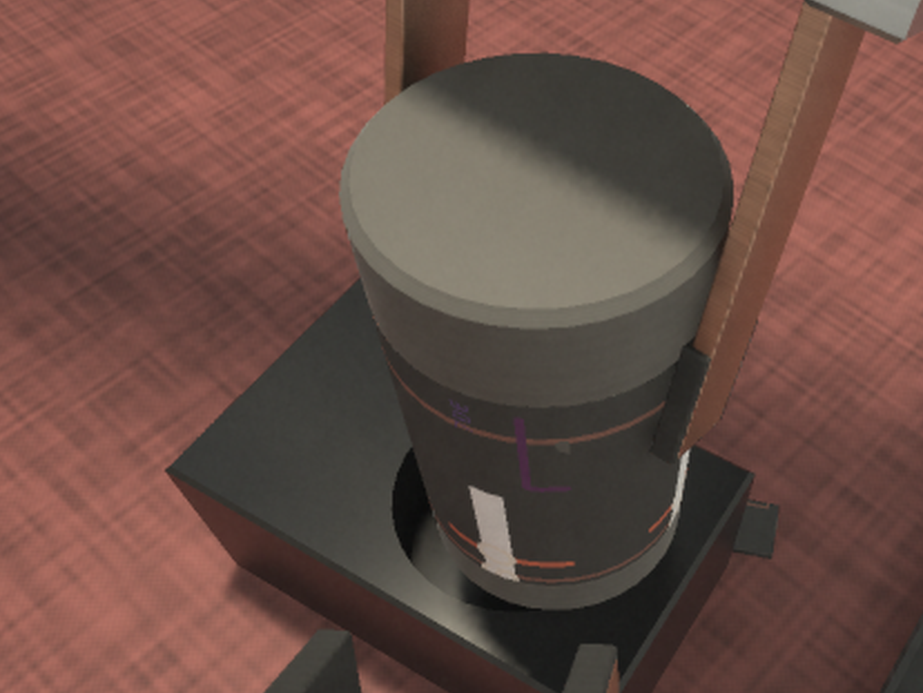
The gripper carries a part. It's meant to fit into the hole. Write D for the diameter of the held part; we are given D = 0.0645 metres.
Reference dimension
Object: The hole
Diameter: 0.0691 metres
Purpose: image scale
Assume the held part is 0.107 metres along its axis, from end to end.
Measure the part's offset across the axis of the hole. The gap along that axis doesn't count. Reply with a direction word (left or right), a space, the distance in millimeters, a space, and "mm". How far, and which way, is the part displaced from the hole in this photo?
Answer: right 10 mm
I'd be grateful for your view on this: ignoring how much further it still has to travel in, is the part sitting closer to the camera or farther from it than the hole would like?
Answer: closer
